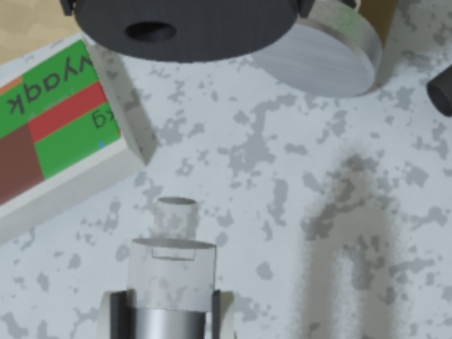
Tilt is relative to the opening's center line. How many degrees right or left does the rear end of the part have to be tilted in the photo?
4.1° right.
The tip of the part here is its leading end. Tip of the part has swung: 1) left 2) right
2
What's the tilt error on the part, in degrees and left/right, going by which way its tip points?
4.1° right
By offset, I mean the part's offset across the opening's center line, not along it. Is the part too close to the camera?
No.
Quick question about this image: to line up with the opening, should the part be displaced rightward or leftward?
It should be displaced leftward.
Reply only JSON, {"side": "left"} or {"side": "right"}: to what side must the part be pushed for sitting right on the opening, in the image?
{"side": "left"}
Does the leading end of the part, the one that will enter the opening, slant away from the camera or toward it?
away
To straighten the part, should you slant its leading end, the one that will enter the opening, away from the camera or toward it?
toward
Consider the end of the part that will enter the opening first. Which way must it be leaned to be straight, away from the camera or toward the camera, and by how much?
Toward the camera, 4.0°
